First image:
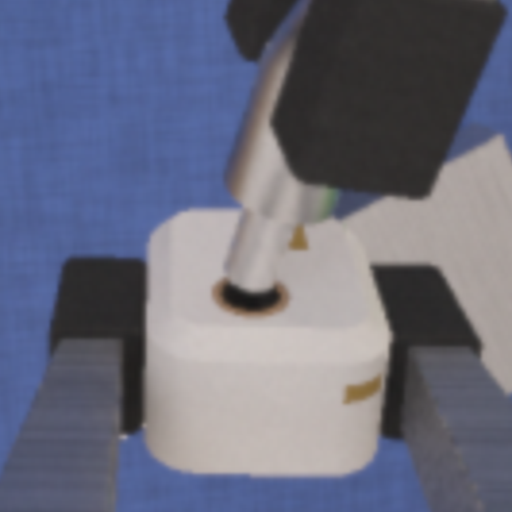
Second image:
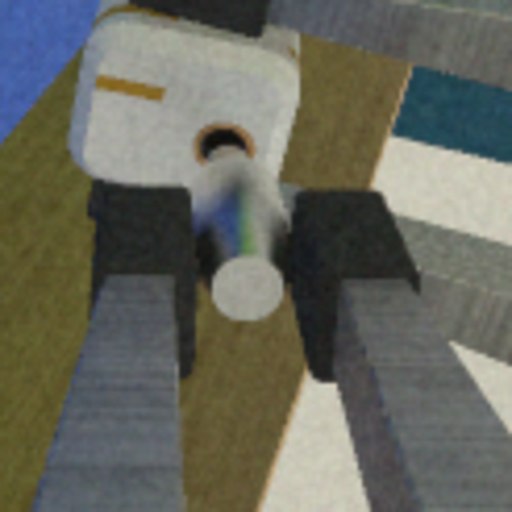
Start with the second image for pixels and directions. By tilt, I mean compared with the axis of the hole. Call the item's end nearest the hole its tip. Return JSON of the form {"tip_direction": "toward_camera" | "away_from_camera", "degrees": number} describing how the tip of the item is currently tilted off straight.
{"tip_direction": "away_from_camera", "degrees": 12.1}
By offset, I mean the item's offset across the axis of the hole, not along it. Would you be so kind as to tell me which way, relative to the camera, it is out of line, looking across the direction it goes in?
Away from the camera
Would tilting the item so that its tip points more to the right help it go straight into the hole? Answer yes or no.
yes
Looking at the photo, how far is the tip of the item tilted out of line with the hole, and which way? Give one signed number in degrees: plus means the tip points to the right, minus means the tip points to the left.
-5.9°
